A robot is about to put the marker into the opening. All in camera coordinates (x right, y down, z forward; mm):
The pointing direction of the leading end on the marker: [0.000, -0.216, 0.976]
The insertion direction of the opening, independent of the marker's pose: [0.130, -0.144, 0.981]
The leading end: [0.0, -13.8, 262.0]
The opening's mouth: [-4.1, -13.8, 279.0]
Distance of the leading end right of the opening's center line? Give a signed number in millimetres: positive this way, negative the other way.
6.3
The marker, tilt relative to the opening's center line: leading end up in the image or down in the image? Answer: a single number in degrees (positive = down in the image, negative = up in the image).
-4
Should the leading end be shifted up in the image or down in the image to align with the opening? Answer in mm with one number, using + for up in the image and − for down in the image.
-2.5
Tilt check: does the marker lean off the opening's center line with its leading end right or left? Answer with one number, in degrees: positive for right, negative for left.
-7
